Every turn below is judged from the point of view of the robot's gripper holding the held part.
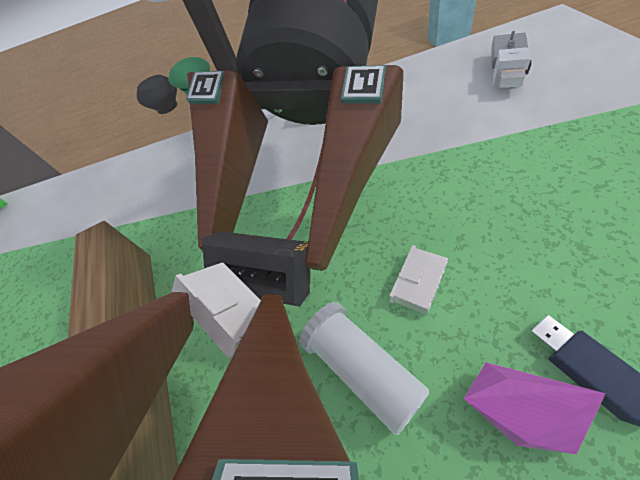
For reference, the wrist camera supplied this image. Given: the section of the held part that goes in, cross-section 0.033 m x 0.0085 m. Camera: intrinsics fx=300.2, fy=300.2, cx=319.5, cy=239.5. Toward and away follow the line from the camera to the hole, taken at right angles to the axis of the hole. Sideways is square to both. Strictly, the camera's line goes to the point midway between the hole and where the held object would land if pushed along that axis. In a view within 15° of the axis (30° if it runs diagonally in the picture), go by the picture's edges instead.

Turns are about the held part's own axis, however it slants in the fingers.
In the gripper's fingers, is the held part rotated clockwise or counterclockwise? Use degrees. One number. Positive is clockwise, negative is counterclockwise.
27

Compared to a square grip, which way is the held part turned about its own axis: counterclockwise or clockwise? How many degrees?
clockwise, 27°
